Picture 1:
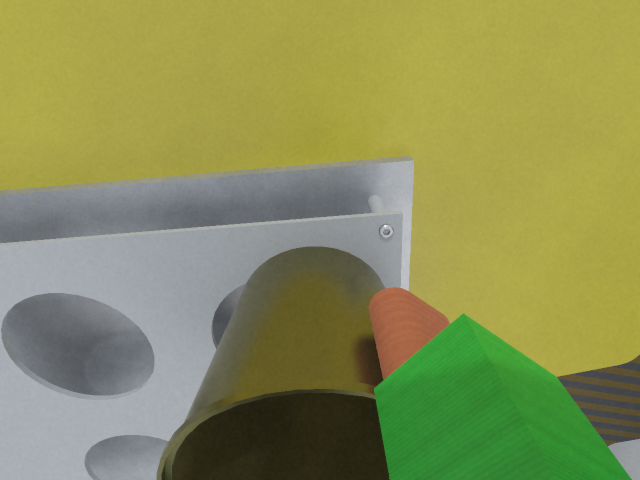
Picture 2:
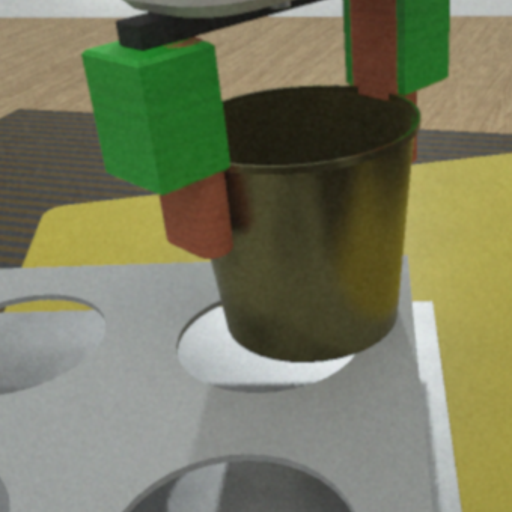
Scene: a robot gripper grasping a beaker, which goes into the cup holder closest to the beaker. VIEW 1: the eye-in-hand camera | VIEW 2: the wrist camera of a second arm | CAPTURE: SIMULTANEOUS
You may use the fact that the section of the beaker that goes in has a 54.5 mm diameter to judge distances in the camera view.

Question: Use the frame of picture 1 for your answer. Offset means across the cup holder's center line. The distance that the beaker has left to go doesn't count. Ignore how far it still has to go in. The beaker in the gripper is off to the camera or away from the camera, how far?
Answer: To the camera, 13.8 mm.

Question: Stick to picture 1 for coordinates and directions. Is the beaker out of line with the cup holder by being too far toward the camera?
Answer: Yes

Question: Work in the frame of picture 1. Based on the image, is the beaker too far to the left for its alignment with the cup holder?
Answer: No
